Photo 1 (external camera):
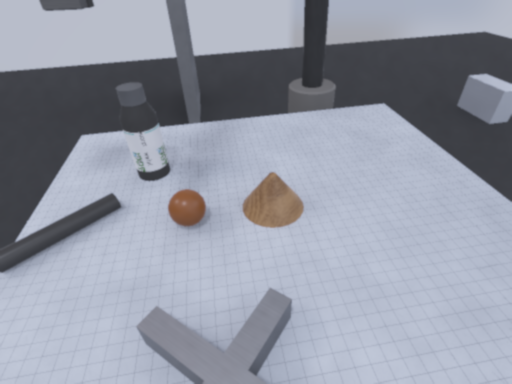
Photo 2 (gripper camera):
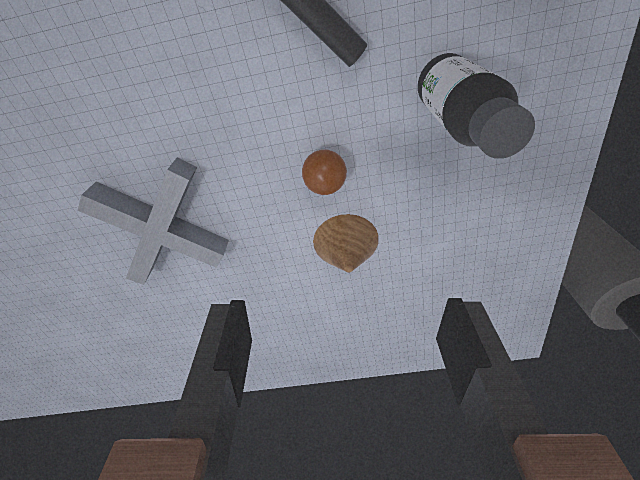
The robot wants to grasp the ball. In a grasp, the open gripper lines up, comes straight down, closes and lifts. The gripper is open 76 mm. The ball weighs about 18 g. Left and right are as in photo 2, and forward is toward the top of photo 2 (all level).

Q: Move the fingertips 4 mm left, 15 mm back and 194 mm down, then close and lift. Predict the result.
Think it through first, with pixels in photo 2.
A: Open fingertips: [280, 156] and [368, 155]
Their height above the table: 8 mm
Way in: clear.
The fingers overlap it by 30 mm from their tips.
Width at the pads: 38 mm
Once gripped, the pads press on it head-on.
Weight: about 18 g
Center of mass: [324, 172], 10 mm horizontally from the middle of where it's gripped
The pads can hold that.
Answer: It's held firmly, and lifts cleanly.

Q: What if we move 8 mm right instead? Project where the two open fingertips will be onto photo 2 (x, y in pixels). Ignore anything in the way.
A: [269, 320] and [461, 318]

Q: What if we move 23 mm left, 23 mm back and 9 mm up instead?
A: [196, 374] and [380, 372]

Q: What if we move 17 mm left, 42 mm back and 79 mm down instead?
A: [249, 269] and [366, 268]

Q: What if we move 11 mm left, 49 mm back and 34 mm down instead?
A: [248, 331] and [385, 330]

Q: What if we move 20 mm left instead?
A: [197, 321] and [389, 319]

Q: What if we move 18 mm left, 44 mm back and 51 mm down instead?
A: [241, 302] and [371, 301]

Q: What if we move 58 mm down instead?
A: [265, 234] and [408, 233]

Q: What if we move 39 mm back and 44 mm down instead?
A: [269, 306] and [404, 305]
